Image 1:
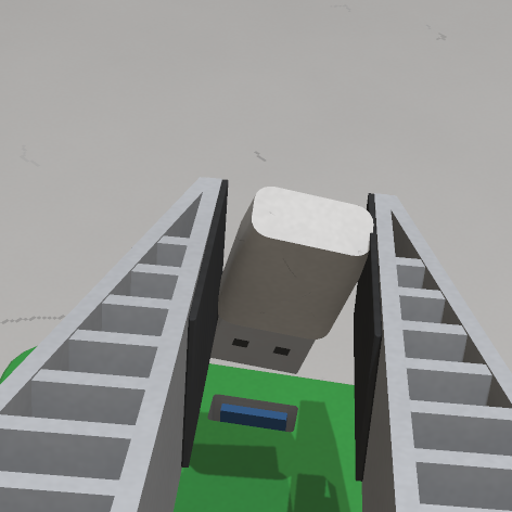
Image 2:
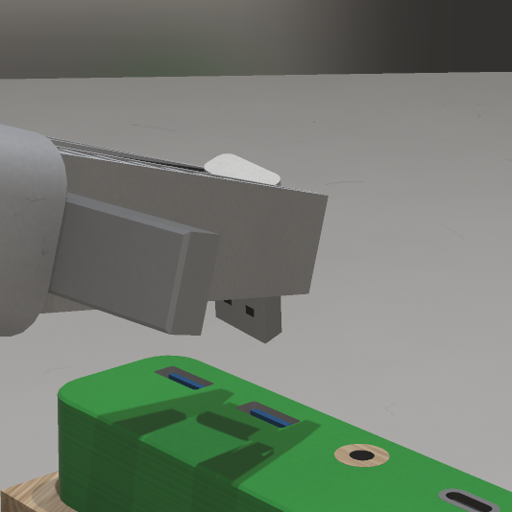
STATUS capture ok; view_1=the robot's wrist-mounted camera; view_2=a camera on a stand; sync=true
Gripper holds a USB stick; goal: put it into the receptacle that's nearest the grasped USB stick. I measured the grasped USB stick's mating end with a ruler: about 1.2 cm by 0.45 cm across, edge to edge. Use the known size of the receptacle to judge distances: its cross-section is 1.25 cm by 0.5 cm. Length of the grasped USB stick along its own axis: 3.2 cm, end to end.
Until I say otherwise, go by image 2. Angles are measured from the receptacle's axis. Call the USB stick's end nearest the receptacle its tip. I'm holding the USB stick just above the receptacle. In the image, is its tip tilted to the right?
Yes
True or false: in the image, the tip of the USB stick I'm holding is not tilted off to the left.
True
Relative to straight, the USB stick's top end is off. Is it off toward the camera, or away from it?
toward
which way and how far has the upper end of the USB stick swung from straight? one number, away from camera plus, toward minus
-18°
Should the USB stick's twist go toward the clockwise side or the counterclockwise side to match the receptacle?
clockwise
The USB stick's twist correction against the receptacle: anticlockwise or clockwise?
The twist correction is clockwise.
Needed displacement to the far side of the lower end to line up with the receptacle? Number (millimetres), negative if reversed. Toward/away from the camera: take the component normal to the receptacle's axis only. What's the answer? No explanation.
4
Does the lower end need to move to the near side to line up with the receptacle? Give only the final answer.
No
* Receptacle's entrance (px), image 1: [253, 412]
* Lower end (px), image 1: [254, 351]
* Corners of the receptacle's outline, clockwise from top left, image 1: [213, 393], [298, 406], [293, 432], [206, 419]
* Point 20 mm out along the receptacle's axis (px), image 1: [260, 314]
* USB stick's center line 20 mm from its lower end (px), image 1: [288, 275]
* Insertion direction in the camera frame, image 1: [-0.11, 0.74, 0.67]
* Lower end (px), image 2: [248, 325]
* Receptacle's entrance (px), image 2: [267, 414]
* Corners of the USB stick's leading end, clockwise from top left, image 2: [215, 317], [232, 305], [282, 332], [265, 345]
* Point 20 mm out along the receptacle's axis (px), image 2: [269, 309]
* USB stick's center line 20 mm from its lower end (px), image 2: [244, 231]
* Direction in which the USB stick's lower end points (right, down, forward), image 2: [0.04, 0.85, 0.52]
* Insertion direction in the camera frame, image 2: [-0.01, 0.97, 0.23]
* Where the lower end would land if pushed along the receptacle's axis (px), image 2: [247, 421]
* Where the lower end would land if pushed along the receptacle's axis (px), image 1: [248, 440]
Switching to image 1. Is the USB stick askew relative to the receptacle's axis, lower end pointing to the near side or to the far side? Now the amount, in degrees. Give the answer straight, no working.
16° to the far side
